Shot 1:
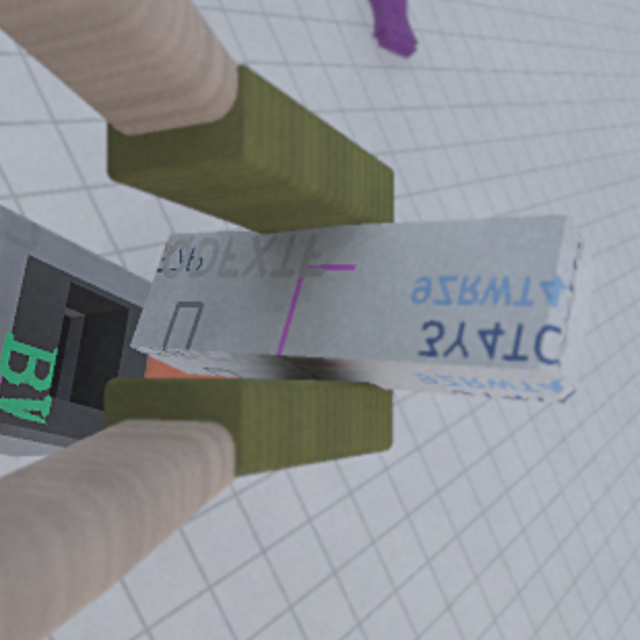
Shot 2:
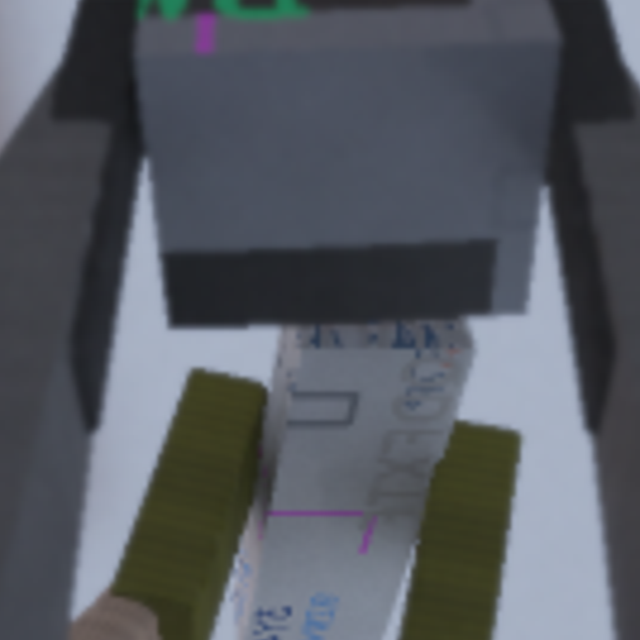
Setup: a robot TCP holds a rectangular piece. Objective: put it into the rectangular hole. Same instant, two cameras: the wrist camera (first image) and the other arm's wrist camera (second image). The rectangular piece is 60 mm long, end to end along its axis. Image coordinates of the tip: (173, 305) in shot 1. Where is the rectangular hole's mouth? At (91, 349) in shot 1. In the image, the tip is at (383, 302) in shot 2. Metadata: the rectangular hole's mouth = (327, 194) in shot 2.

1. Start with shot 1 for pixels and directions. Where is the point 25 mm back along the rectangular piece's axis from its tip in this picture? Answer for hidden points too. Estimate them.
(310, 307)
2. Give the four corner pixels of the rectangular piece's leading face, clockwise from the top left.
(167, 246), (208, 272), (178, 362), (133, 341)
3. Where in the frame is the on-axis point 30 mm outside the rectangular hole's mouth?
(255, 328)
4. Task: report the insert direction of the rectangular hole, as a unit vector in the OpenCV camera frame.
[-0.93, 0.07, 0.36]
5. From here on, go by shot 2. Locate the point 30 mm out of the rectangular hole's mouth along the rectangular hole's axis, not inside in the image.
(329, 406)
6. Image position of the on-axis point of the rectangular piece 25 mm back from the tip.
(344, 465)
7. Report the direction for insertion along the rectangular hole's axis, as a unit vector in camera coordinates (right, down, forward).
[-0.01, -0.82, -0.57]
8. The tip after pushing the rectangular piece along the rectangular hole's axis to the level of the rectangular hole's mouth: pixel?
(387, 190)
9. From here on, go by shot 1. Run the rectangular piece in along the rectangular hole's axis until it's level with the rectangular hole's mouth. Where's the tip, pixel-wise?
(98, 316)
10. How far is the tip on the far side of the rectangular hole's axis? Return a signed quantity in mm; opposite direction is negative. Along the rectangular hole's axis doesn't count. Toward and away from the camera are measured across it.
+2.6
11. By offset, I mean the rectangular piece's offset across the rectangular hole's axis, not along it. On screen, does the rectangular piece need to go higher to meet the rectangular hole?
No
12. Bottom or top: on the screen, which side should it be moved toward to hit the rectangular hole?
bottom
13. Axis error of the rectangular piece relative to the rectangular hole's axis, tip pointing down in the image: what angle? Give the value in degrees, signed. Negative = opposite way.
-7
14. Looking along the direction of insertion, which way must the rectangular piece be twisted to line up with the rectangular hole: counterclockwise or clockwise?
counterclockwise
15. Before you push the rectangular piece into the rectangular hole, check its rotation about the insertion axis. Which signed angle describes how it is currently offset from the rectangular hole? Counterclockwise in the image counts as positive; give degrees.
-4°
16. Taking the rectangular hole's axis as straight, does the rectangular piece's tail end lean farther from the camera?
No
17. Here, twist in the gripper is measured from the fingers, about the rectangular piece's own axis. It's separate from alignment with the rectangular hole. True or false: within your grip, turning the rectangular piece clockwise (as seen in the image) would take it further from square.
True
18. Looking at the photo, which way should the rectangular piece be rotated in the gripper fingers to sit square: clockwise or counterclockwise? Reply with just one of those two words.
counterclockwise
